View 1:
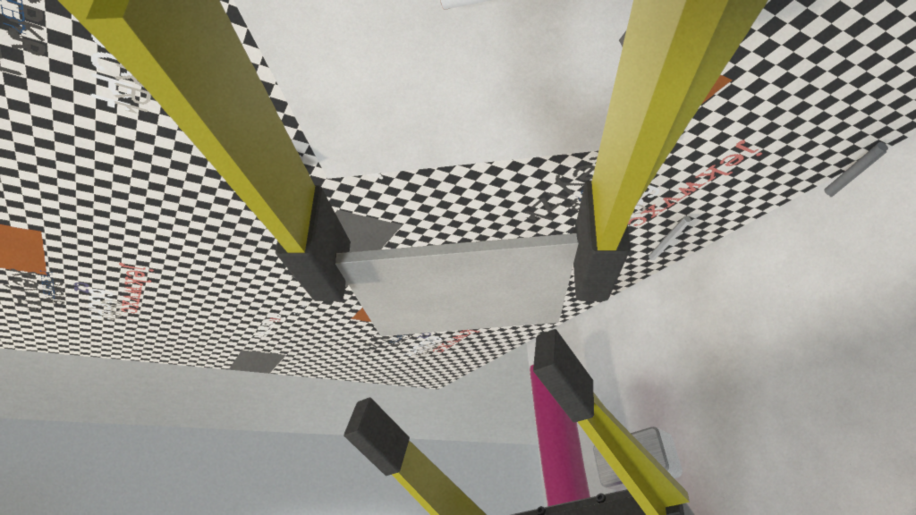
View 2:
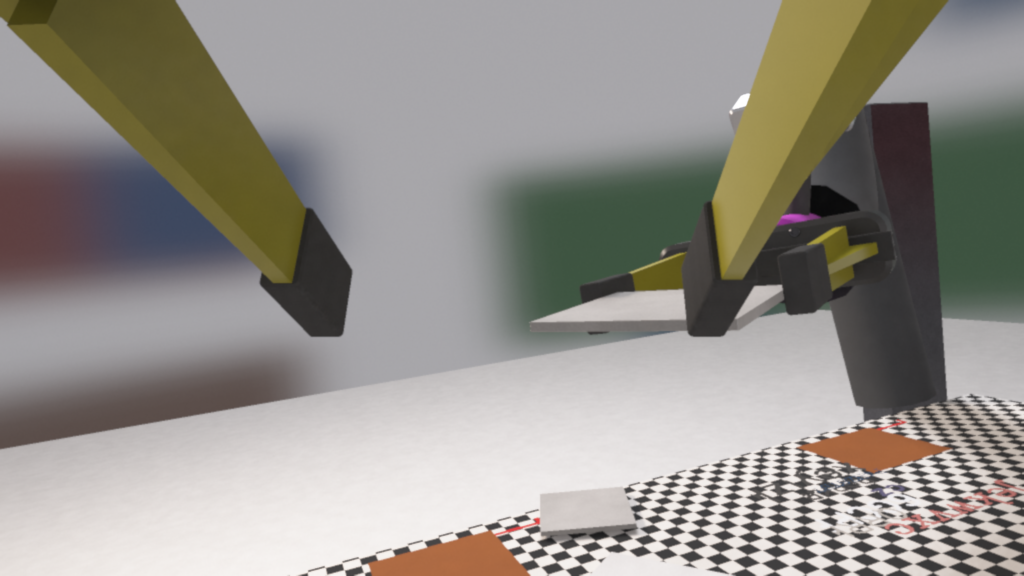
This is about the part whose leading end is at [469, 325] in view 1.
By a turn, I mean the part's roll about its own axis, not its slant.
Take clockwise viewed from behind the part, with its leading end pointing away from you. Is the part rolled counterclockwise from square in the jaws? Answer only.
Yes
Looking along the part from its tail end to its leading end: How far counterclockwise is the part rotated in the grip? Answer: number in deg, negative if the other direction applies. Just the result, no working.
+5
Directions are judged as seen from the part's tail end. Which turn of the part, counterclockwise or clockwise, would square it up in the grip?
Clockwise
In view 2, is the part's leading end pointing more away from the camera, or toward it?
Toward
